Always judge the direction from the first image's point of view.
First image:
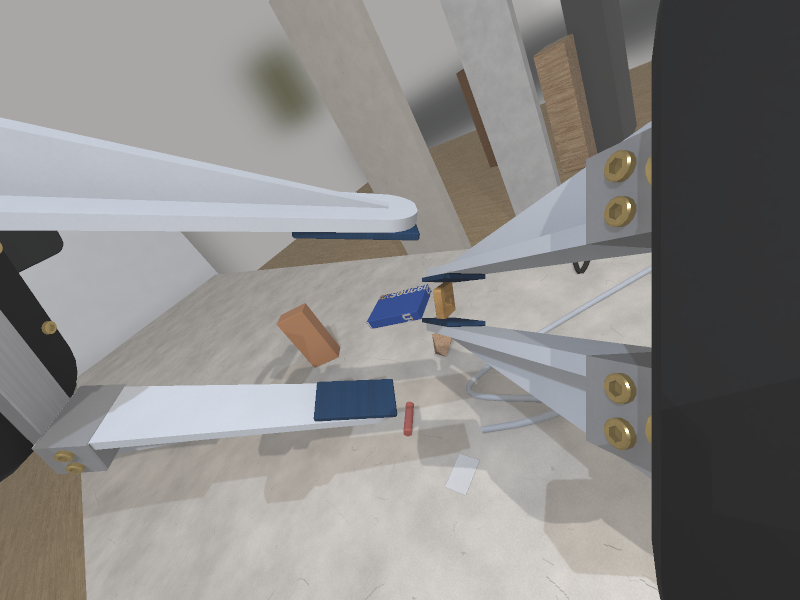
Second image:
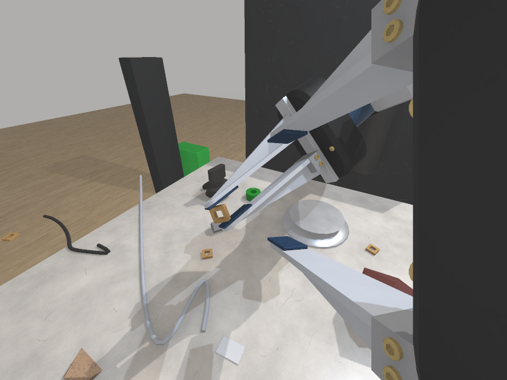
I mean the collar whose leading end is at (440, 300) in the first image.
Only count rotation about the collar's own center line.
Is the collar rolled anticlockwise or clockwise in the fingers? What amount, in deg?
17.9 degrees anticlockwise
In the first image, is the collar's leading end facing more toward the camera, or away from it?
away
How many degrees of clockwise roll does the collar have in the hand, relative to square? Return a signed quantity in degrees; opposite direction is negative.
-17.9
